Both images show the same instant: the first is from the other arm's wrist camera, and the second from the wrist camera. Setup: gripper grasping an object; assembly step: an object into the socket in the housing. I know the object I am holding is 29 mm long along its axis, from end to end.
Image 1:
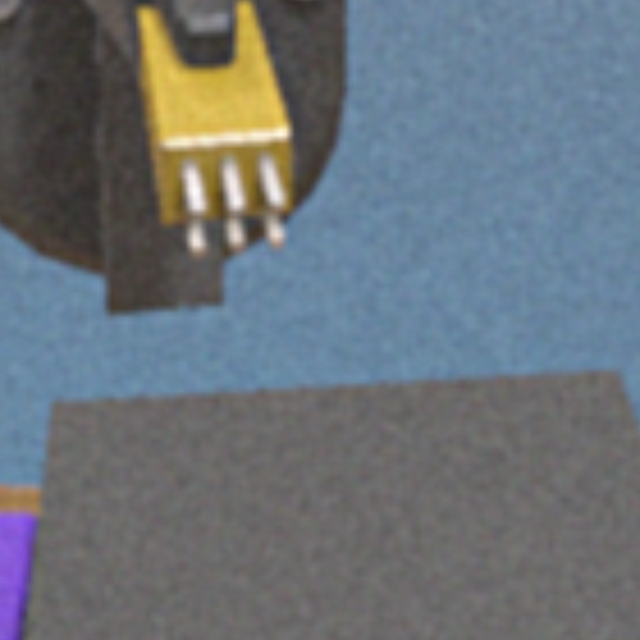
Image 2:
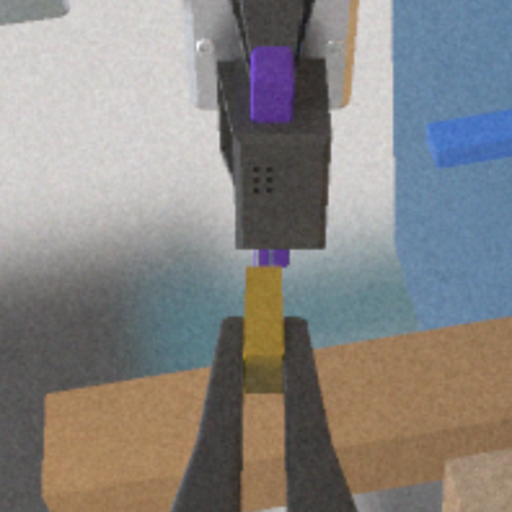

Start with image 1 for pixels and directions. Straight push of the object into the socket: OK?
No. Swing the object's tail end 5° right, pivoting on its tip. Then guide it straight in.
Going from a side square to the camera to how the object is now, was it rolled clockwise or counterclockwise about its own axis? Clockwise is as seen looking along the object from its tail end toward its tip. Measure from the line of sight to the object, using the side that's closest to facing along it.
Counterclockwise
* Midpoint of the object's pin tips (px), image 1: (238, 230)
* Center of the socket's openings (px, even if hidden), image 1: (247, 471)
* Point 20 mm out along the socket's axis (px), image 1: (237, 262)
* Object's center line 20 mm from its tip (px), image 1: (207, 91)
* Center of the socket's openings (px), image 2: (263, 180)
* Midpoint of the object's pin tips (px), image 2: (263, 262)
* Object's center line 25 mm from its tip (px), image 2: (263, 356)
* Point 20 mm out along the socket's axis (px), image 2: (263, 247)
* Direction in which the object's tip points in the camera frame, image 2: [0.00, -0.65, 0.76]
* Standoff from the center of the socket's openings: 2.4 cm
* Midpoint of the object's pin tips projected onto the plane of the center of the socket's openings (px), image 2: (263, 181)
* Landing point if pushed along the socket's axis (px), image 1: (251, 472)
